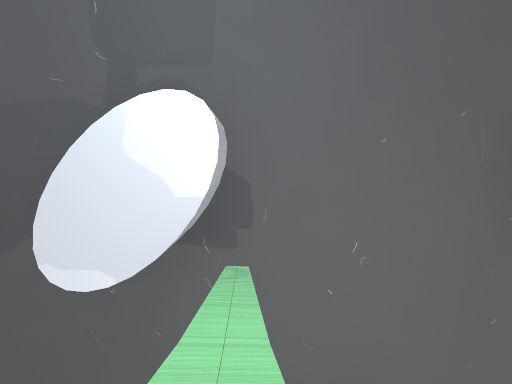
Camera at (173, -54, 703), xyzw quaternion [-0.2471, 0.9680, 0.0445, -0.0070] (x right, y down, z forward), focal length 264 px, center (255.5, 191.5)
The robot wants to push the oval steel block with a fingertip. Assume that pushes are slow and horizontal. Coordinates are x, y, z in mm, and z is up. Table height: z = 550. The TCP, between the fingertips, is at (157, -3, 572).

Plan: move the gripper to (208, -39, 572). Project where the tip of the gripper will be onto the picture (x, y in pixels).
(180, 160)

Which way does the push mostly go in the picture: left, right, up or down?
up

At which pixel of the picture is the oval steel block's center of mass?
(139, 191)

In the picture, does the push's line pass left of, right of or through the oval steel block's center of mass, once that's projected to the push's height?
Right of it

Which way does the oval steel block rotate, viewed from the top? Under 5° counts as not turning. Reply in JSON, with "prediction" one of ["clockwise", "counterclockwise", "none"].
{"prediction": "counterclockwise"}
